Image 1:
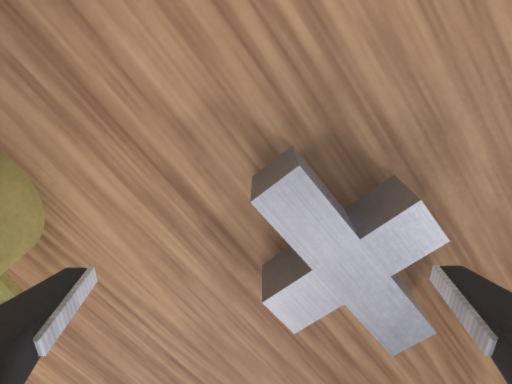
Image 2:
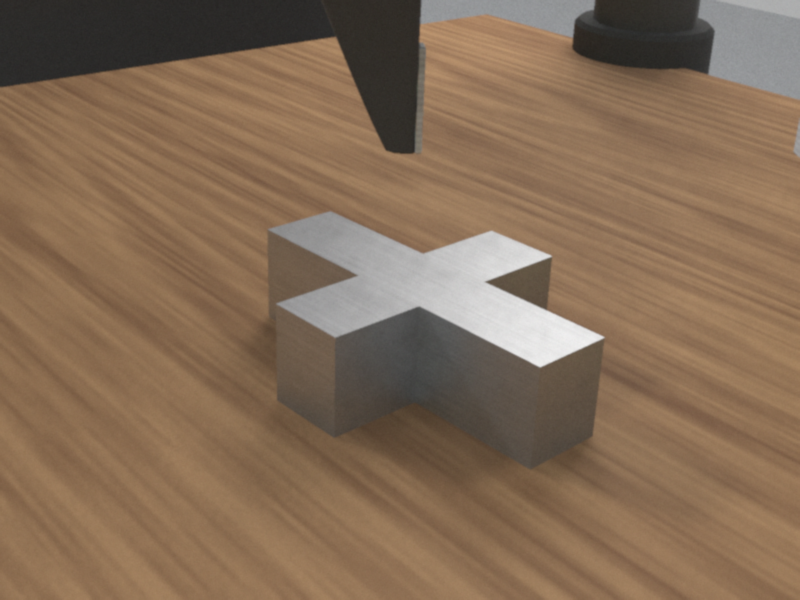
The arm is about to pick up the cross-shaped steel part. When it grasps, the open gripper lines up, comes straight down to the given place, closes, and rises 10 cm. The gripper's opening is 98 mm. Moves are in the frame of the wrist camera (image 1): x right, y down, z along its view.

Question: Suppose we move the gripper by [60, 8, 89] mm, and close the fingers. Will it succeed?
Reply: Yes.
